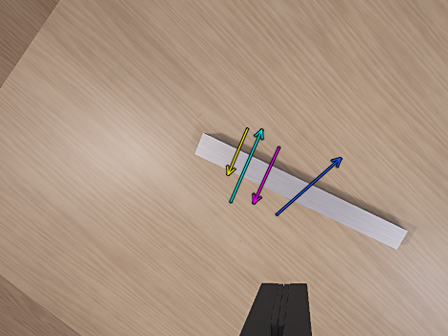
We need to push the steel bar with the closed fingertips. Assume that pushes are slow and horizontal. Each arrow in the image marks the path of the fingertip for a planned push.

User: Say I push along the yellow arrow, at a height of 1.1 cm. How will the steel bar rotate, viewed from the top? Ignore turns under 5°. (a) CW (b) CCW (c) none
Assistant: b
